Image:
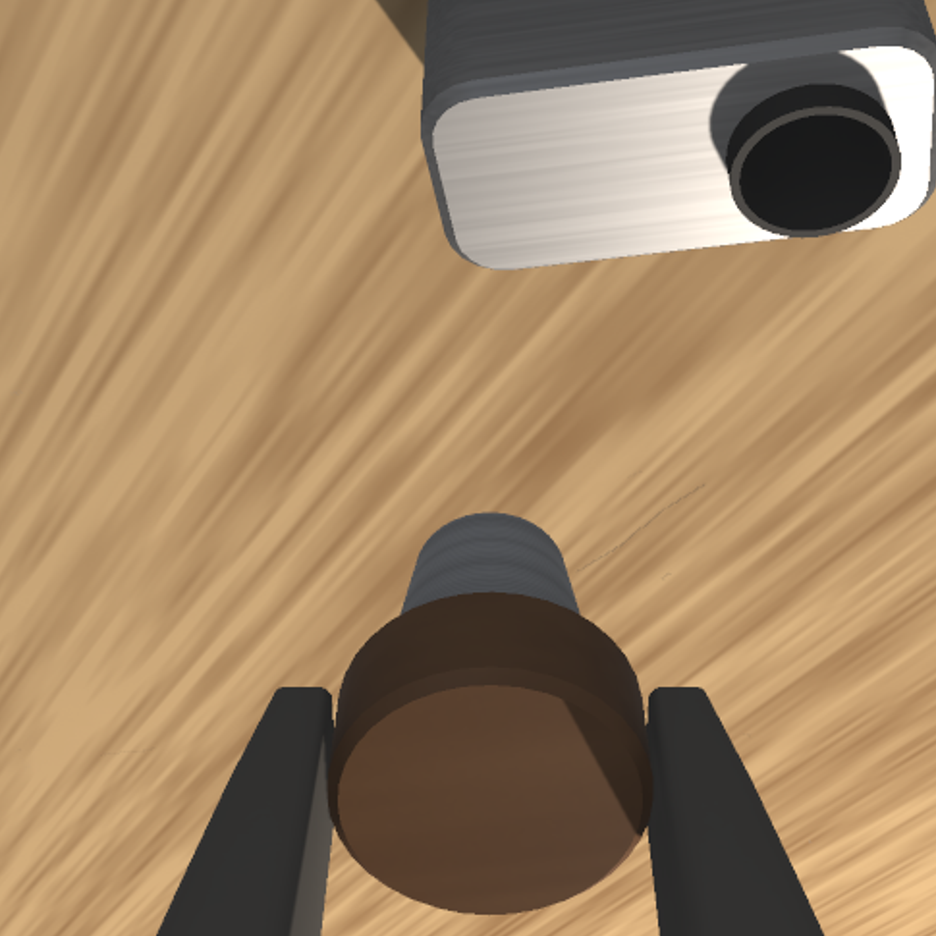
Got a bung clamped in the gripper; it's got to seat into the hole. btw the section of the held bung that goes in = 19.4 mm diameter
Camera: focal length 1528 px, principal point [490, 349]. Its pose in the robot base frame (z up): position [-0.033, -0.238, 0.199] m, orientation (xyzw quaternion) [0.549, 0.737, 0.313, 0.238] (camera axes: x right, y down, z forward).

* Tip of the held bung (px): [490, 575]
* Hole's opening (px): [815, 174]
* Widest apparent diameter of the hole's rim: 154 px
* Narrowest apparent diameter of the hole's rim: 113 px
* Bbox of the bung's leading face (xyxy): [414, 512, 565, 636]
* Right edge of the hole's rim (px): [891, 165]
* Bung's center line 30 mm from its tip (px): [490, 786]
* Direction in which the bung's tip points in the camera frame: [0.00, -0.46, 0.89]
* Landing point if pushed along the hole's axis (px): [493, 140]
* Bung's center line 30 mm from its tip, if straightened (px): [487, 858]
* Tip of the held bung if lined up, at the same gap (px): [909, 609]
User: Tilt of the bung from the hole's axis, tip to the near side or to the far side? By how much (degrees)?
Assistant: Far side, 19°
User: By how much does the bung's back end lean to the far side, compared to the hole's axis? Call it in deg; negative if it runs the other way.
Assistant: -19
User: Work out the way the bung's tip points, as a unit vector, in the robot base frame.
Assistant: [0.32, 0.09, -0.94]
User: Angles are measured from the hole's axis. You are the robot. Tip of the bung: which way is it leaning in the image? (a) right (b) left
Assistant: b
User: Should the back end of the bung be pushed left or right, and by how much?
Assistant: Left, 3°
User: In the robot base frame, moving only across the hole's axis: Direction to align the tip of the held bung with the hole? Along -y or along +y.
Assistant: +y
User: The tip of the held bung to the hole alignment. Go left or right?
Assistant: Right
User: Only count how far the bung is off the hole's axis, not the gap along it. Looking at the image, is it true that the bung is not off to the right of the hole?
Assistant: Yes
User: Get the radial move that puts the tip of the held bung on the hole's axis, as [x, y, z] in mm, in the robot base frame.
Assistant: [-6.9, 43.3, 0.0]
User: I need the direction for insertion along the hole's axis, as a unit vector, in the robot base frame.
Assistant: [0.00, 0.00, -1.00]
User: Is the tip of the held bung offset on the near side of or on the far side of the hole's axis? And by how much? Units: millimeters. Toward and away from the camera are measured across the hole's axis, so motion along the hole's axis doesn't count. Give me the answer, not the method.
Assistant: Near side, 12.5 mm
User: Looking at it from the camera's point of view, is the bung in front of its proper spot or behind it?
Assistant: front
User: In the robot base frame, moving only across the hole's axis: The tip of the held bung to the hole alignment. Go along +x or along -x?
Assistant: -x
